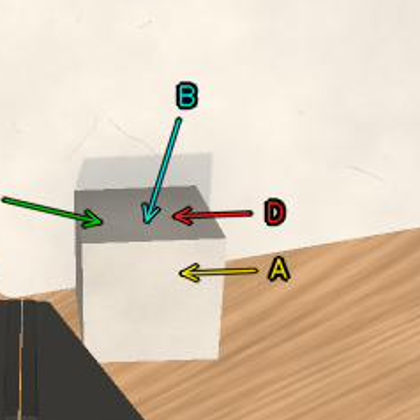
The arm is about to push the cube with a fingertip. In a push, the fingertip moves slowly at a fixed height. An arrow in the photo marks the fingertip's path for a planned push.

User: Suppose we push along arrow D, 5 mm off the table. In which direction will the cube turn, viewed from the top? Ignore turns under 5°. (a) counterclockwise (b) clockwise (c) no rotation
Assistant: a
